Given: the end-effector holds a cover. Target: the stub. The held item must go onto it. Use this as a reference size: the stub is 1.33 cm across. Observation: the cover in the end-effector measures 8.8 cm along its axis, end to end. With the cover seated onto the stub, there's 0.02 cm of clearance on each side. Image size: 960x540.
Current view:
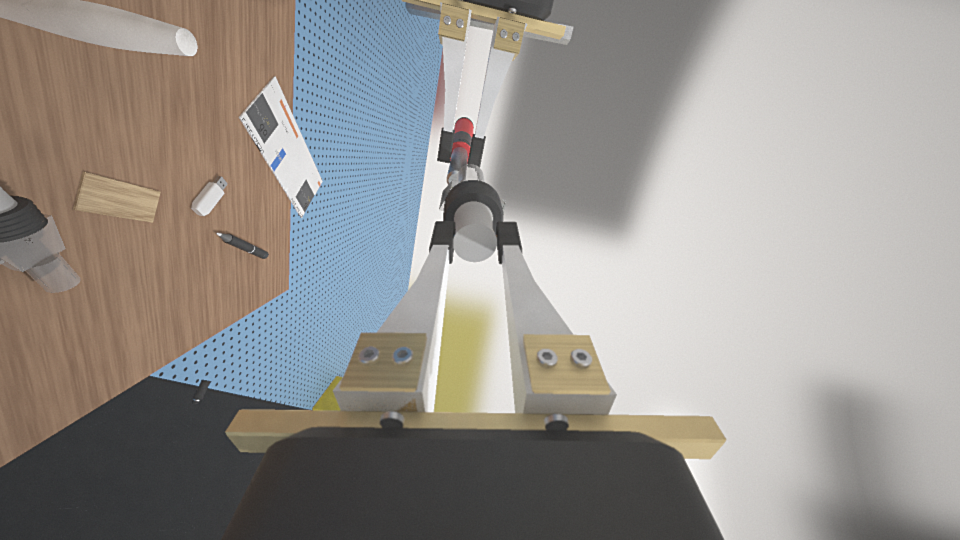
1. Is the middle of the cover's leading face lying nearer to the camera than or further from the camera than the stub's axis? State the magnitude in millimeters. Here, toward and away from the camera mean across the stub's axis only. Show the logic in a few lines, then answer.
Leading end at (470, 177), stub at (455, 181)
Gap along the axis ≈ 2.2 mm
Pushed straight on, it lands at (470, 176)
Its miss has a component of 6.5 px nearer to the camera
Scale that way ≈ 1.43 px/mm
Offset = 6.5 / 1.43 = 4.5 mm
So: nearer, 4.5 mm

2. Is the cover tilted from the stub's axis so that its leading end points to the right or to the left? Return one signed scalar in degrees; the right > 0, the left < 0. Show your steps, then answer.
Leading end at (470, 177)
50 mm back along its center line: (472, 208)
If it were straight, that would be at (468, 210)
The difference has a component of 3.5 px to the right
At about 1.87 px/mm, that's 3.5 / 1.87 = 1.9 mm
Its back end leans asin(1.9 / 50) = 2° that way, so its leading end points to the left
So: -2

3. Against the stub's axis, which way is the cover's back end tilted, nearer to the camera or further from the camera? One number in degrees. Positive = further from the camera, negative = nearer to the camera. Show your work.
If it were straight, the cover would be seen about 20° from end-on
It's seen about 19° from end-on
Its back end leans 20 - 19 = 1° nearer to the camera, so its leading end points further from the camera
So: -1

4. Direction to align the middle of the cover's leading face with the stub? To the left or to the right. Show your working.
Leading end at (470, 177), stub at (455, 181)
Gap along the axis ≈ 2.2 mm
Pushed straight on, it lands at (470, 176)
Its miss has a component of 14.1 px to the right
Scale that way ≈ 1.49 px/mm
Offset = 14.1 / 1.49 = 9.5 mm
So: left
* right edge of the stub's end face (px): (463, 181)
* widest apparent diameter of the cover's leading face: 27 px
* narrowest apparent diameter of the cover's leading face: 26 px
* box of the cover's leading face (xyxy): [457, 164, 483, 189]
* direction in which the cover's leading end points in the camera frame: [-0.03, -0.54, 0.84]
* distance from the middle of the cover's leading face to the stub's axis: 10.5 mm
